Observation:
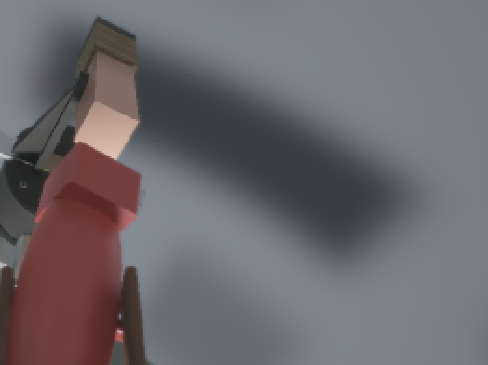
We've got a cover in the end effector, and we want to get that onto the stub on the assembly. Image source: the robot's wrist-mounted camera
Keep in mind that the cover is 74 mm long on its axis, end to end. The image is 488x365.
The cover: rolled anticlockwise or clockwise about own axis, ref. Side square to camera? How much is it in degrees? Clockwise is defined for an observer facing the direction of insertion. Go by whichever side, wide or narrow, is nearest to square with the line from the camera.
24° clockwise

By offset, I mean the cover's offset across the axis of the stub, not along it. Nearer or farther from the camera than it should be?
nearer

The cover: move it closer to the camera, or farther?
Farther

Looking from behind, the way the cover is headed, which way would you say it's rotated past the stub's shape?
Clockwise.

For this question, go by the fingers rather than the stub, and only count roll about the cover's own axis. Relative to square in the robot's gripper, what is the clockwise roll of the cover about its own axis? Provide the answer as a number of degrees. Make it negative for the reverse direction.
29

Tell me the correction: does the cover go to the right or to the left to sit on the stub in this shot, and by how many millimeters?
To the right, 4.4 millimeters

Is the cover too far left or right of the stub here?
left

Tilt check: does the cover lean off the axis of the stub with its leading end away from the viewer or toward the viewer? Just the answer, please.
toward
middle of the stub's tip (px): (105, 131)
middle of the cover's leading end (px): (92, 178)
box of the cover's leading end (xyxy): [43, 139, 143, 212]
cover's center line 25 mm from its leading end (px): (80, 237)
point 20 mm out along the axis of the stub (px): (105, 156)
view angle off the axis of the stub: 26°
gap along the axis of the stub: 39.5 mm
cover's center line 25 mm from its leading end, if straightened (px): (89, 223)
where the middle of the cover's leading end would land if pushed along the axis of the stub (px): (94, 126)
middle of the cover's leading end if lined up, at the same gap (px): (105, 184)
